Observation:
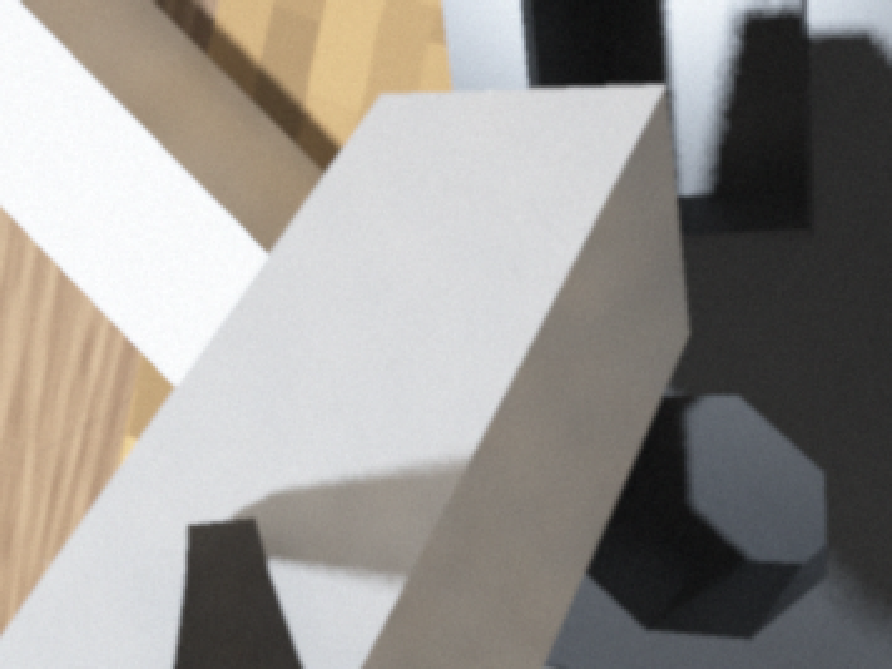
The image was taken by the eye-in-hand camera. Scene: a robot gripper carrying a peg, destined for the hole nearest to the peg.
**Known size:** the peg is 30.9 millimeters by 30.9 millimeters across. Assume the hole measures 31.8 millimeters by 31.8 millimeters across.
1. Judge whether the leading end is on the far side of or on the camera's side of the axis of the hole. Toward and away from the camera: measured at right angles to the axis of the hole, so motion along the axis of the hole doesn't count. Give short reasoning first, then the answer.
Leading end at (536,215), hole at (663,107)
Gap along the axis ≈ 28.5 mm
Pushed straight in, it lands at (626,162)
Its miss has a component of 57.9 px away from the camera
Scale that way ≈ 8.25 px/mm
Offset = 57.9 / 8.25 = 7.0 mm
Final answer: Far side
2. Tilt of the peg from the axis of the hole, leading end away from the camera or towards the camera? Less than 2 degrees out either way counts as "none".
Towards
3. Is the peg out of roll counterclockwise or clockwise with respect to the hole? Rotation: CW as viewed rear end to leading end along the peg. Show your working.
Across its leading end, its midline runs from (408,214) to (678,217)
Matched to the hole, that would run from (411,225) to (676,205)
So it's rolled about 5° clockwise
Final answer: Clockwise
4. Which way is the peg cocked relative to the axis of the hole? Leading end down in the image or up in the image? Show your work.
Leading end at (536,215)
50 mm back along its center line: (364,524)
If it were straight, that would be at (315,348)
The difference has a component of 182.6 px down in the image
At about 10.96 px/mm, that's 182.6 / 10.96 = 16.7 mm
Its rear end leans asin(16.7 / 50) = 20° that way, so its leading end points up in the image
Final answer: Up
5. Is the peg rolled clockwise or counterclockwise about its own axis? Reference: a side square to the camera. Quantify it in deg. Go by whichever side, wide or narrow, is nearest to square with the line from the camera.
Counterclockwise, 32 degrees
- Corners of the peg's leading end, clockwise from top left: (381,94), (665,85), (689,334), (432,321)
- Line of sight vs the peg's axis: 39 degrees
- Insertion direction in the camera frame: [0.56, -0.41, 0.72]
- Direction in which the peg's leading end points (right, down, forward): [0.45, -0.71, 0.54]
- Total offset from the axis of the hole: 7.9 mm
